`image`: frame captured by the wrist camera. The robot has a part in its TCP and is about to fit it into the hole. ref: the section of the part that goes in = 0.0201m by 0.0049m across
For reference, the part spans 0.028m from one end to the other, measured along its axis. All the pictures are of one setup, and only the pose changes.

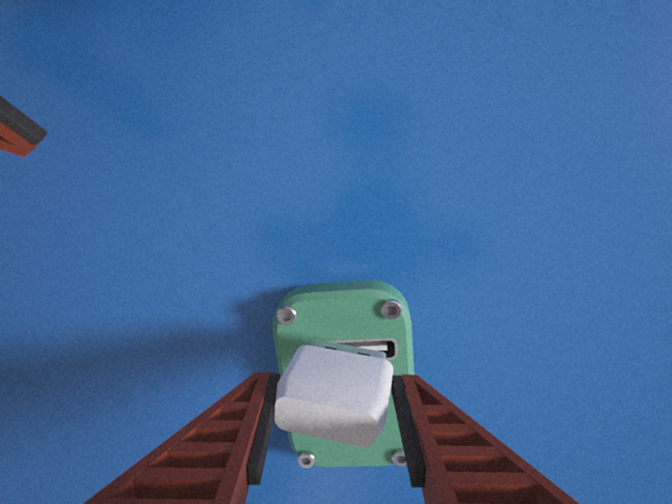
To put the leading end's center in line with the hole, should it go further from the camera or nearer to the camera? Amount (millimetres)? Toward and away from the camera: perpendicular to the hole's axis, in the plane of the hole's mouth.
3.6 mm further

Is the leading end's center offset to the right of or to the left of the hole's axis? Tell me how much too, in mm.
3.0 mm left

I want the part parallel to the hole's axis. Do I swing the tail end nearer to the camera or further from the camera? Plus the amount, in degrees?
1° nearer

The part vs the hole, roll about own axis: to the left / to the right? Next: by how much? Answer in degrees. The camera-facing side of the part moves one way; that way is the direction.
10° right

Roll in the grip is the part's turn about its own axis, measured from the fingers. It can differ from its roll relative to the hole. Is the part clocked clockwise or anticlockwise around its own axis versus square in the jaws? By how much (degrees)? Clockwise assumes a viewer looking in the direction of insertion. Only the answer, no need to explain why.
4° clockwise

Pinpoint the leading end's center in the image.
(348, 353)

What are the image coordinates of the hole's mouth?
(359, 350)

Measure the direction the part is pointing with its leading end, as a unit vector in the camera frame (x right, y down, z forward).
[0.20, -0.28, 0.94]

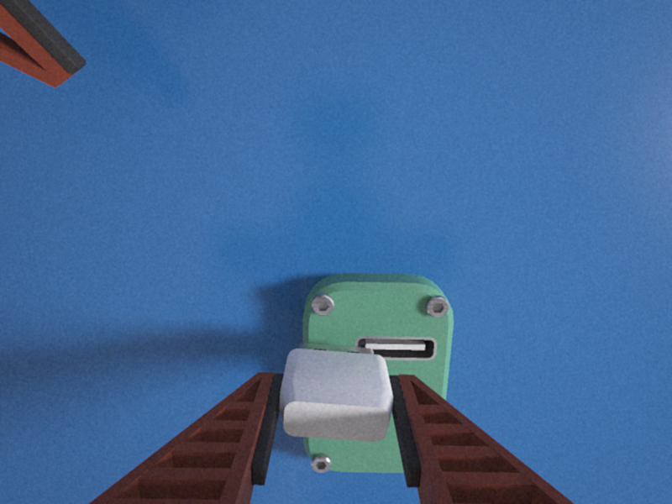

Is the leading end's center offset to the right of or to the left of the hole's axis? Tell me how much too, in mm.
16.2 mm left

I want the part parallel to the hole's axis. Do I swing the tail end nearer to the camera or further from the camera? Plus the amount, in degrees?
0°

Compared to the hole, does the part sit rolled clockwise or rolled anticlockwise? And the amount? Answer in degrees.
4° clockwise

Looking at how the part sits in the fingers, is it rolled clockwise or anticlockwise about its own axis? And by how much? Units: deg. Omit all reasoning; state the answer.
4° clockwise

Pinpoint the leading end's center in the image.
(336, 353)

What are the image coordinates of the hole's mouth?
(395, 348)

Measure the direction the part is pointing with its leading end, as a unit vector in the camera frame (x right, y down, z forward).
[0.00, -0.27, 0.96]
